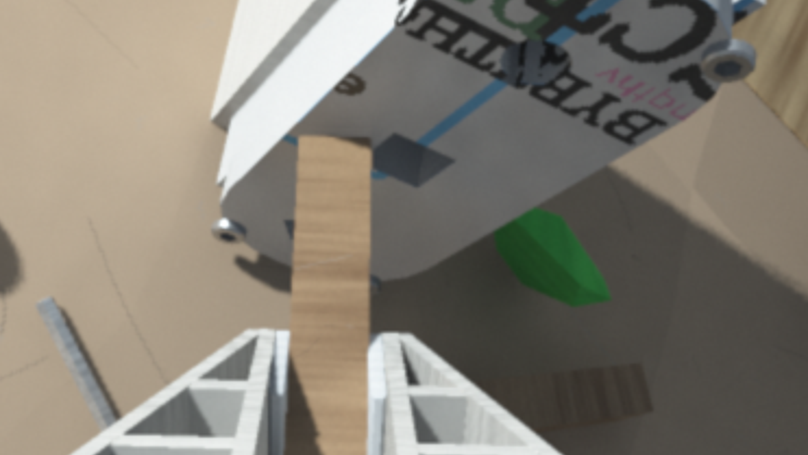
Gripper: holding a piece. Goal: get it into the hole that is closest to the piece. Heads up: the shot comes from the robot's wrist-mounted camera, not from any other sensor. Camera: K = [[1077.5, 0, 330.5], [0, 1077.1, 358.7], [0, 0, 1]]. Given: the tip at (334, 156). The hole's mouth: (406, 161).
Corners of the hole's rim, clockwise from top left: (357, 162), (394, 132), (456, 160), (417, 188)
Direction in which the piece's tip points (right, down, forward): [0.03, -0.90, 0.43]
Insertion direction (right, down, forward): [0.16, -0.92, 0.35]
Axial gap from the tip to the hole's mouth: 1.2 mm
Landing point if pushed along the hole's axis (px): (335, 149)
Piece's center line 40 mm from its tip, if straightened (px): (285, 415)
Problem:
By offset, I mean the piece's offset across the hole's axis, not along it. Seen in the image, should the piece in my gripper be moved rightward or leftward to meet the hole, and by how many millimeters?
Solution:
Rightward, 10.4 mm
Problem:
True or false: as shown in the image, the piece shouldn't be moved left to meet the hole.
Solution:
True
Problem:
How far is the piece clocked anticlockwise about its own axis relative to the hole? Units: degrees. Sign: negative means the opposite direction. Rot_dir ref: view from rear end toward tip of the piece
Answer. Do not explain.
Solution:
+28
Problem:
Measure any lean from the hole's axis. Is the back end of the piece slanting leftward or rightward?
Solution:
It slants rightward.
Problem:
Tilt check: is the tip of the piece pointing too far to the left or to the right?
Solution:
left
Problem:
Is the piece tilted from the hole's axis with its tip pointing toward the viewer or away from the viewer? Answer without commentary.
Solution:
Away
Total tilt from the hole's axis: 9 deg
